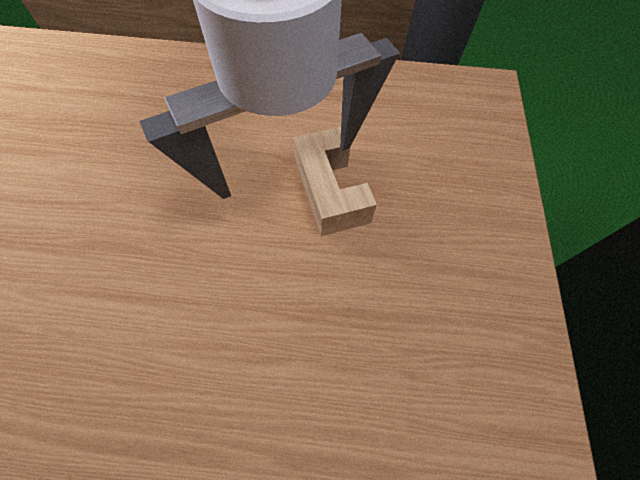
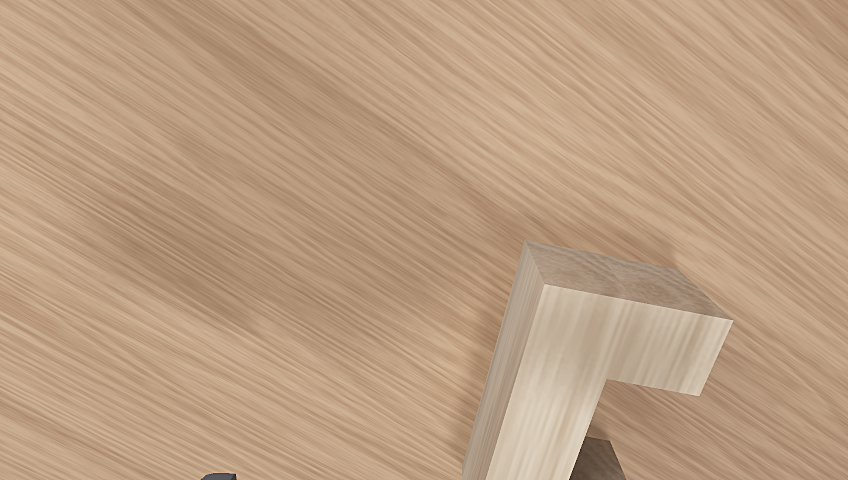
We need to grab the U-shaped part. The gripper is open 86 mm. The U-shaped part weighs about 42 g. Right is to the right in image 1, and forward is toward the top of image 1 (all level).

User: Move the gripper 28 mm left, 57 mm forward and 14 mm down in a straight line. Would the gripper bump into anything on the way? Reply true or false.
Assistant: false
